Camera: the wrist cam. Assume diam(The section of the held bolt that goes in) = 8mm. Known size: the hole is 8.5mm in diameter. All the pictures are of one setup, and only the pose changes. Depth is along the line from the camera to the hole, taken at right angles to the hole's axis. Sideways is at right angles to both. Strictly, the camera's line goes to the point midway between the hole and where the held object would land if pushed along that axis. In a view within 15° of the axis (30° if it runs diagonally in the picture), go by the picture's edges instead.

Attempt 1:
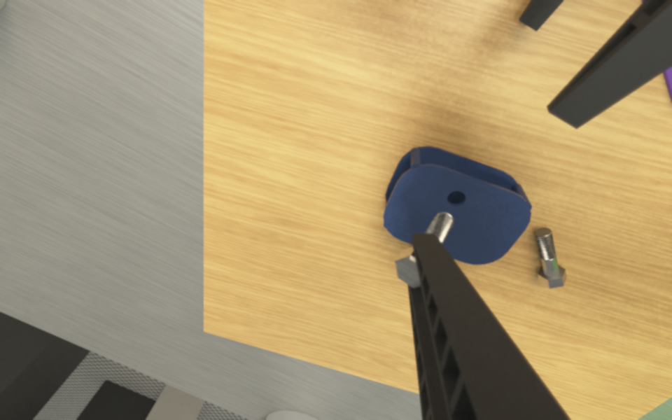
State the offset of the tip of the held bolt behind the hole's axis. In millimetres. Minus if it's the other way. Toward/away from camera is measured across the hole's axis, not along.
-6.7
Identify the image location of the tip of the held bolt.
(444, 220)
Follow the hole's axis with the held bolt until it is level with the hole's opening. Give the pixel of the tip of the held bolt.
(440, 189)
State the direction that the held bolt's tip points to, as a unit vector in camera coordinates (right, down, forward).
[0.52, -0.47, 0.71]
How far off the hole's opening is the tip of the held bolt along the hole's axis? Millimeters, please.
25.8 mm

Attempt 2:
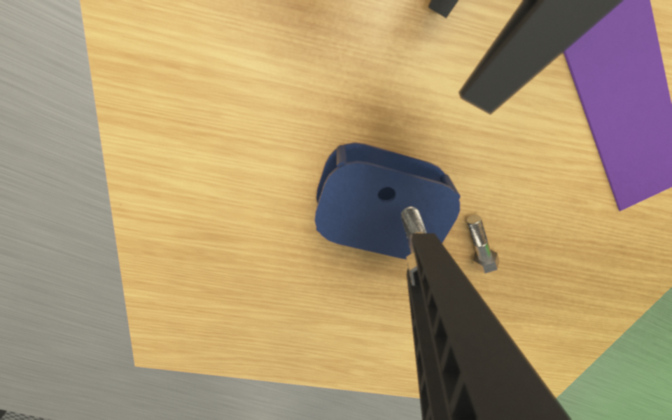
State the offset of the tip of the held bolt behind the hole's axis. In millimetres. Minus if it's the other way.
+2.7
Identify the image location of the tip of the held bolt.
(409, 214)
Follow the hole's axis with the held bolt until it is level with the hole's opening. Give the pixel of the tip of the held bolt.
(403, 195)
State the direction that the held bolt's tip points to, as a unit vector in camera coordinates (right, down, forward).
[-0.01, -0.55, 0.83]
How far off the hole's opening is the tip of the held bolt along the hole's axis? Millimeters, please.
15.8 mm

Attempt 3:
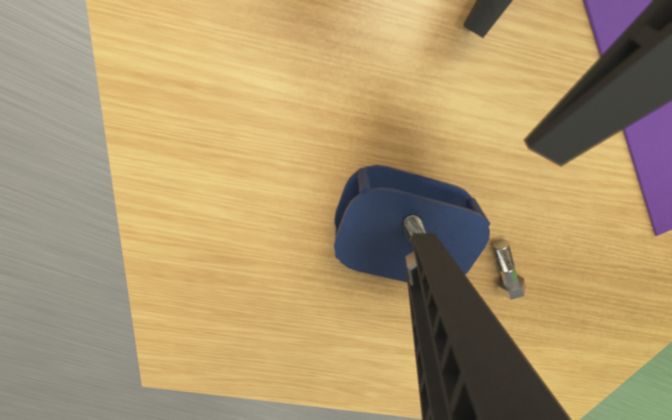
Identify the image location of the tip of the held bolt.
(412, 223)
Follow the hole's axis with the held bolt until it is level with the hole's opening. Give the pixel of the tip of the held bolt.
(412, 222)
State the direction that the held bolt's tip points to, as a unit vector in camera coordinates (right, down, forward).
[0.05, -0.44, 0.90]
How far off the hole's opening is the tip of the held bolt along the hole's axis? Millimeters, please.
0.7 mm

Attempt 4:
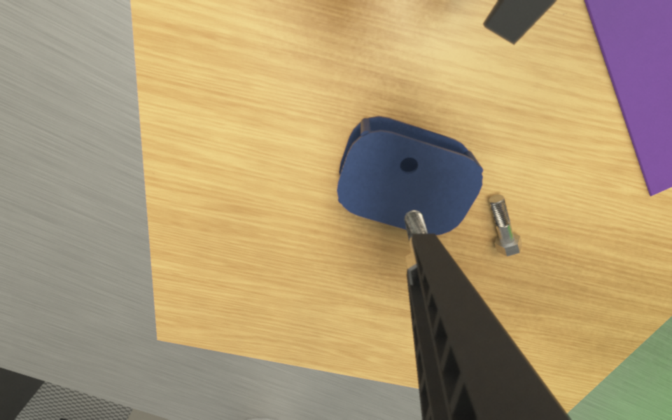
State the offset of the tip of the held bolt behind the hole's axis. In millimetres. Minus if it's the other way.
+12.5
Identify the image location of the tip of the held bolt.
(413, 217)
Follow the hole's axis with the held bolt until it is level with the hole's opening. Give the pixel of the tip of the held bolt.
(406, 189)
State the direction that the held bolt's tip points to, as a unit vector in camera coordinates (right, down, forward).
[0.06, -0.51, 0.86]
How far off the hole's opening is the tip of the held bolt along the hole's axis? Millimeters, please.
25.0 mm

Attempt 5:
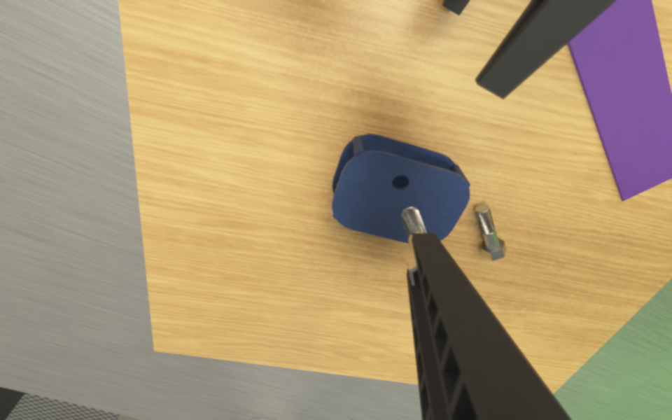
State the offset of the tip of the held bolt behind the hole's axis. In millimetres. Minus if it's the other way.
0.0
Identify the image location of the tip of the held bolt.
(410, 214)
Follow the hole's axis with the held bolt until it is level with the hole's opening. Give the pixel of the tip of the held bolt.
(400, 182)
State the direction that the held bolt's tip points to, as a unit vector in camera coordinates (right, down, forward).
[0.00, -0.55, 0.83]
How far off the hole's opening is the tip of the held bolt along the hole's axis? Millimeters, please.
27.5 mm

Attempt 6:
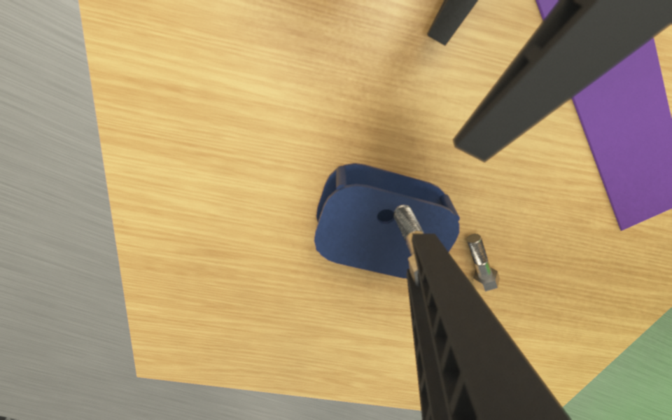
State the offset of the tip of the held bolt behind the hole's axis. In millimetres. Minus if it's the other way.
-7.8
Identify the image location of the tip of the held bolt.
(402, 212)
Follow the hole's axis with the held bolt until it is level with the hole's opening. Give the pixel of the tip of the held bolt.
(398, 199)
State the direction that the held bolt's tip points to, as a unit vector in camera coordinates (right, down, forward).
[-0.14, -0.58, 0.81]
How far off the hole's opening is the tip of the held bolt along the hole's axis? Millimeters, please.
10.5 mm

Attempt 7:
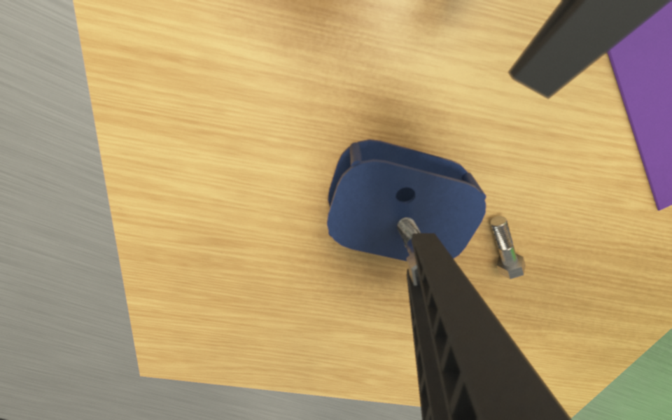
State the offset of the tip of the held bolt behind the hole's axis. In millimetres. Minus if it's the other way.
+12.2
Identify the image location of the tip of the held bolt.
(405, 225)
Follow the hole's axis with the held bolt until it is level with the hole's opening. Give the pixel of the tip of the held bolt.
(404, 220)
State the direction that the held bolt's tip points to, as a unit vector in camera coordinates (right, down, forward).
[-0.05, -0.40, 0.91]
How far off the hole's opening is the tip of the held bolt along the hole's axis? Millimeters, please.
4.0 mm

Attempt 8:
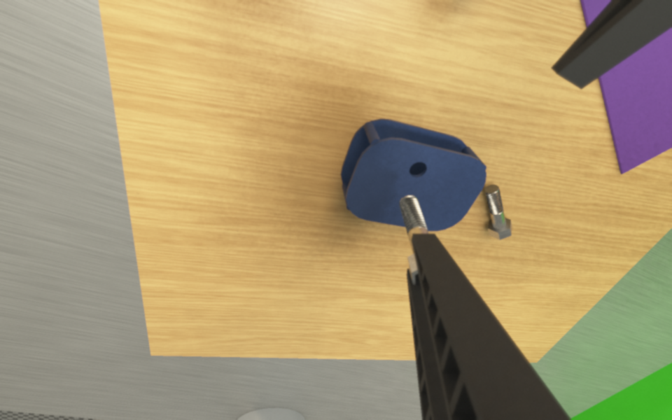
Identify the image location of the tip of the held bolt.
(408, 201)
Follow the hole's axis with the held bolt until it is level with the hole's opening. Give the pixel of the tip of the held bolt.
(394, 171)
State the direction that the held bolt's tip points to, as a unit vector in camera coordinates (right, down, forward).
[-0.06, -0.70, 0.71]
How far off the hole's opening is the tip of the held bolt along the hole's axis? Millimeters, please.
24.4 mm
